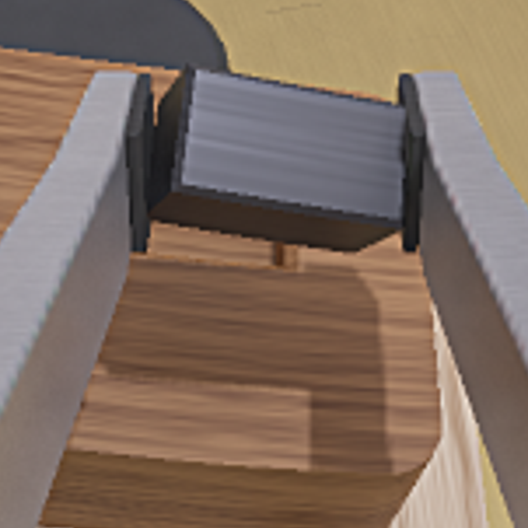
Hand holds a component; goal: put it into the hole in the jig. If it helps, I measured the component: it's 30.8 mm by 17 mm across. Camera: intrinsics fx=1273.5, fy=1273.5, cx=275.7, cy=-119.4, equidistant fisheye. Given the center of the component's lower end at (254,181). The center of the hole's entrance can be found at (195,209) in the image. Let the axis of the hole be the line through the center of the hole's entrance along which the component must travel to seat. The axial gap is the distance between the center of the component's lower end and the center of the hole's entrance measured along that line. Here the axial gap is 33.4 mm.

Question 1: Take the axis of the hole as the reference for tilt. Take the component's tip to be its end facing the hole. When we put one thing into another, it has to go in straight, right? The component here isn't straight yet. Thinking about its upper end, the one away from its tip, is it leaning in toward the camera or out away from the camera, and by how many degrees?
In toward the camera, 23 degrees.
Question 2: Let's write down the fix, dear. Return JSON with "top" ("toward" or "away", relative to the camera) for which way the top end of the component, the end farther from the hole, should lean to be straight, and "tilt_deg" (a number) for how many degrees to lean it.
{"top": "away", "tilt_deg": 23}
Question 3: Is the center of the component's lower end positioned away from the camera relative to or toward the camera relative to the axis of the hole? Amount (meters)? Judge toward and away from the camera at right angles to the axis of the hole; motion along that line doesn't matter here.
toward, 0.0187 m
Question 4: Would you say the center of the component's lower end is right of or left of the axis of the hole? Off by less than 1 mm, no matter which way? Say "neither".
right
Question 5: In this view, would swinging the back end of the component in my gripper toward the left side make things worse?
No
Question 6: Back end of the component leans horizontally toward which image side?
Right
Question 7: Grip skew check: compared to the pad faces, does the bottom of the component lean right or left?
left
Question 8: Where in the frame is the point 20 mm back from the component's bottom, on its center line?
(297,147)
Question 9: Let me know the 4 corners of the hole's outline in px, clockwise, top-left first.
(107,159), (286,179), (287,260), (98,240)
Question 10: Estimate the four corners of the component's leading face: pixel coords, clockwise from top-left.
(162,113), (353,148), (345,247), (148,215)
